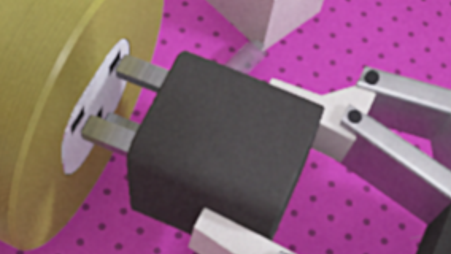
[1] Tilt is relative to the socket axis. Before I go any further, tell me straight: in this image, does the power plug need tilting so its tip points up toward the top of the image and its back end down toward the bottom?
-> Yes

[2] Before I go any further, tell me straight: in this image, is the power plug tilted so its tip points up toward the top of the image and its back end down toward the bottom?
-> No
